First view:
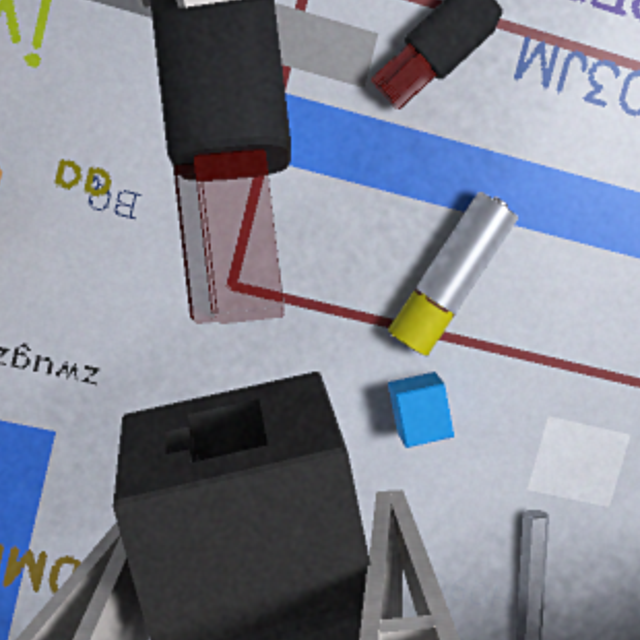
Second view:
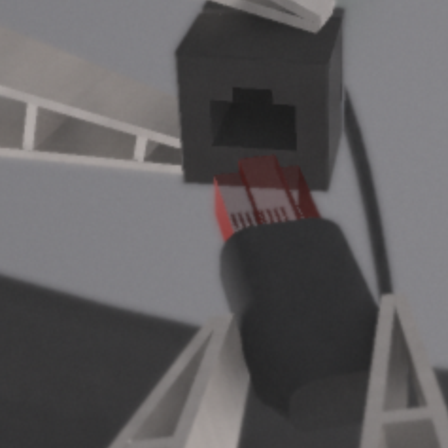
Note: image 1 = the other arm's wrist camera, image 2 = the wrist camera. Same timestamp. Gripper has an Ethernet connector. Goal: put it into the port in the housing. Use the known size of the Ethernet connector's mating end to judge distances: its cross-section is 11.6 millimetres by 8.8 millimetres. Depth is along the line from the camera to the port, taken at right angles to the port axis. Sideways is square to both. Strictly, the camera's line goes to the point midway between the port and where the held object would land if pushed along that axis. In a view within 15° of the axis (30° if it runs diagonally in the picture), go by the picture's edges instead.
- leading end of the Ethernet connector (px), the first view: (250, 316)
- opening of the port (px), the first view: (226, 429)
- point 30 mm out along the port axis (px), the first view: (153, 125)
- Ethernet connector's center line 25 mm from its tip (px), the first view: (221, 63)
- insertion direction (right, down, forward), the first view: [0.15, 0.93, 0.33]
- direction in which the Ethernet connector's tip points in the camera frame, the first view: [0.12, 0.99, -0.06]
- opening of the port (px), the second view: (253, 125)
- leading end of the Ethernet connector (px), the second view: (256, 188)
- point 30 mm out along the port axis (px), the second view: (209, 235)
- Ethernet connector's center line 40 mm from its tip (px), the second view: (334, 391)
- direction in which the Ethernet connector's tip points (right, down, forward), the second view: [-0.37, -0.56, 0.74]
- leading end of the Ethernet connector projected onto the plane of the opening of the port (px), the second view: (268, 154)
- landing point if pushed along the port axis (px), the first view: (271, 411)
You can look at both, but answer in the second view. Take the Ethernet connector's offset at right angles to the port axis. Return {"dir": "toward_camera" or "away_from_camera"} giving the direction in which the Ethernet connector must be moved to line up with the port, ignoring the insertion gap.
{"dir": "toward_camera"}
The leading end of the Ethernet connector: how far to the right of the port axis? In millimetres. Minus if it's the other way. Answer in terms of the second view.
3.5
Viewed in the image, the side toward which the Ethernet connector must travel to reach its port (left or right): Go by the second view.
Left
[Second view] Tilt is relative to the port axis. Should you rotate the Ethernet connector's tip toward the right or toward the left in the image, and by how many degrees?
Toward the right, 23°
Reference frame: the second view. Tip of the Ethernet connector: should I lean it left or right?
Right.
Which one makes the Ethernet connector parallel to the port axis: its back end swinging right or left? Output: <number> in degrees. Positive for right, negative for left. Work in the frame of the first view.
-6
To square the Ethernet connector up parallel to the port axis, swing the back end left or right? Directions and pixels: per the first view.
left
